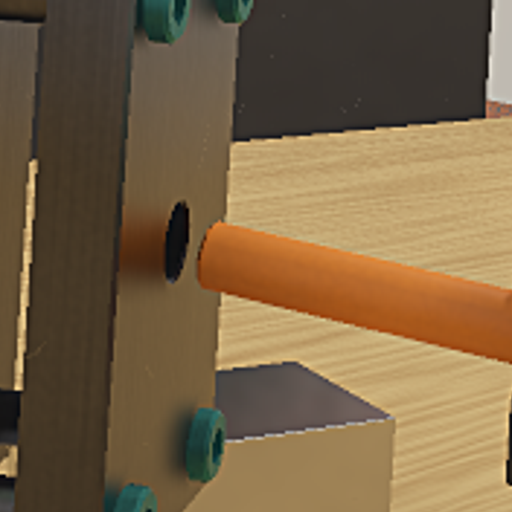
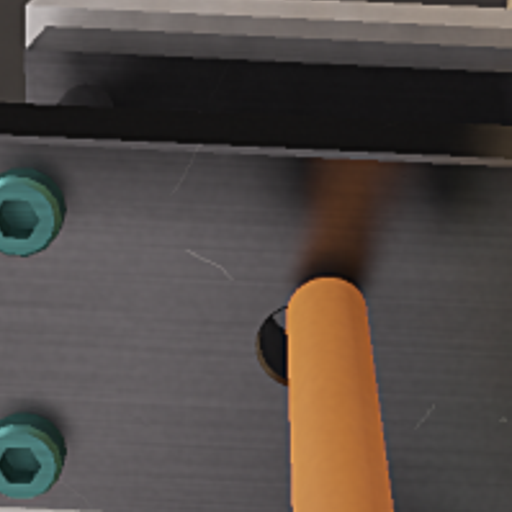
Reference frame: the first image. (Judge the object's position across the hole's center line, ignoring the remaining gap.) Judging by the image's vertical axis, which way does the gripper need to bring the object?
Up
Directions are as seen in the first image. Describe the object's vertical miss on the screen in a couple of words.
Too far down
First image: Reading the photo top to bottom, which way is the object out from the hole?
Toward the bottom
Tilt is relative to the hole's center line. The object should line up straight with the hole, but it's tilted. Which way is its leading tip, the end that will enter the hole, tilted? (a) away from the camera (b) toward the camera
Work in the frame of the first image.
a
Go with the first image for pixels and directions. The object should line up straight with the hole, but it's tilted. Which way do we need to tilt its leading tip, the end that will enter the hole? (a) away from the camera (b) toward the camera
b
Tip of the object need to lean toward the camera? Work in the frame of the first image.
Yes
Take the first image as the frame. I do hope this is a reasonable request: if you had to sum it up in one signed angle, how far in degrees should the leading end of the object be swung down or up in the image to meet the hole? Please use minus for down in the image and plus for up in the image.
-6°
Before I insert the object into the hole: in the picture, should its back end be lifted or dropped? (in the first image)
Lifted
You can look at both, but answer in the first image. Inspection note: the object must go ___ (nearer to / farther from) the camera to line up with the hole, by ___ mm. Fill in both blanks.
Nearer to, 4 mm
